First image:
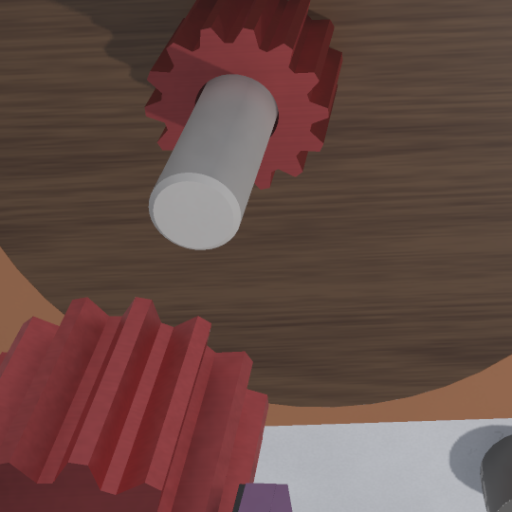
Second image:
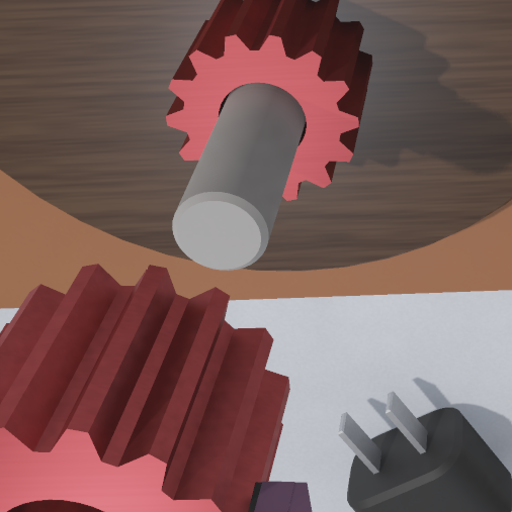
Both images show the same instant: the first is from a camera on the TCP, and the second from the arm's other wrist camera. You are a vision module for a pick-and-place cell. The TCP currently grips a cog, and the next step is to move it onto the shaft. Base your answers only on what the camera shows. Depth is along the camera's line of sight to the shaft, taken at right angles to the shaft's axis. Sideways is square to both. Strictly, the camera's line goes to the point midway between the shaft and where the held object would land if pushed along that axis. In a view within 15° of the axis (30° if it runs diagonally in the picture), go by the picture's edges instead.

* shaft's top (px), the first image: x=193, y=215
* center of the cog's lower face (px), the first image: x=134, y=400
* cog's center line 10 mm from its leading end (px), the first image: x=110, y=467
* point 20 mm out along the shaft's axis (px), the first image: x=156, y=302
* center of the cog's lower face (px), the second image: x=146, y=380
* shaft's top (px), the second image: x=219, y=235
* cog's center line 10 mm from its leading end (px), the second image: x=116, y=447
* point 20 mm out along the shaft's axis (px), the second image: x=182, y=331
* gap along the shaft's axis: 33.1 mm
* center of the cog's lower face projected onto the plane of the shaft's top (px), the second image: x=214, y=210
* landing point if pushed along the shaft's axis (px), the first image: x=198, y=239

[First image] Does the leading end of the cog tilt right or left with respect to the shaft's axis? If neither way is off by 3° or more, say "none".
none

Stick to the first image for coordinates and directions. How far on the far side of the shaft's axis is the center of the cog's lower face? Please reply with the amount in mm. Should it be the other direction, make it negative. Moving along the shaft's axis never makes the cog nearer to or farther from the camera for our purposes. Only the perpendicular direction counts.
3.7
